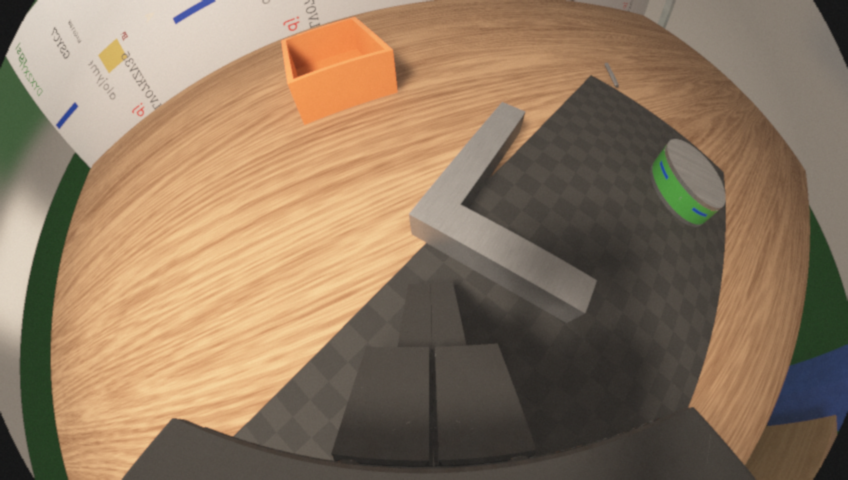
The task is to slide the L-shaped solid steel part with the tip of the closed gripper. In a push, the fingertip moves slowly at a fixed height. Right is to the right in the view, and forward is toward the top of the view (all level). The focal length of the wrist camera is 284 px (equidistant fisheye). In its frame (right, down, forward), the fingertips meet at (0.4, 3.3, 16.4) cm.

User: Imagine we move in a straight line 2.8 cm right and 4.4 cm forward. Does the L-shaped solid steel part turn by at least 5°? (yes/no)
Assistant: no

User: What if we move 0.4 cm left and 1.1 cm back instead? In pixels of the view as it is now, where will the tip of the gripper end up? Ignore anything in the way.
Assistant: (423, 313)
